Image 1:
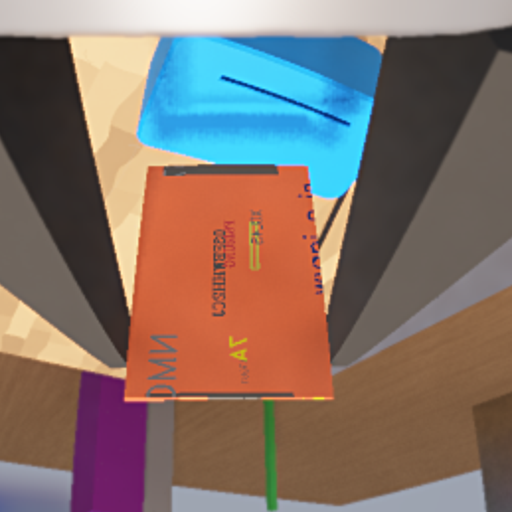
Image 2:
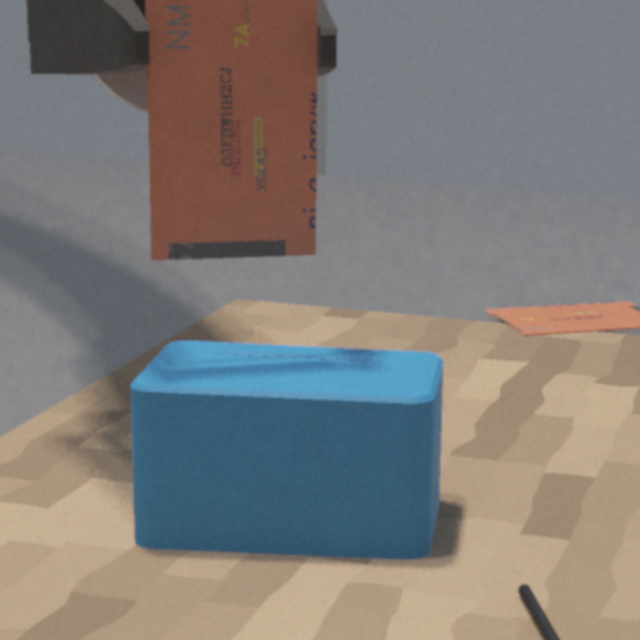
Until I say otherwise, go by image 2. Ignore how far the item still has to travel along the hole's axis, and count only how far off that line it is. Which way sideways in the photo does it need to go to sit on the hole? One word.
right
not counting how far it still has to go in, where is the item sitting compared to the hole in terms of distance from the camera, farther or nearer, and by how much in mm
nearer, 7.5 mm
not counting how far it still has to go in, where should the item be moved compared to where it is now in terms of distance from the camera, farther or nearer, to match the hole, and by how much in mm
farther, 7.5 mm
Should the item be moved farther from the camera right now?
Yes
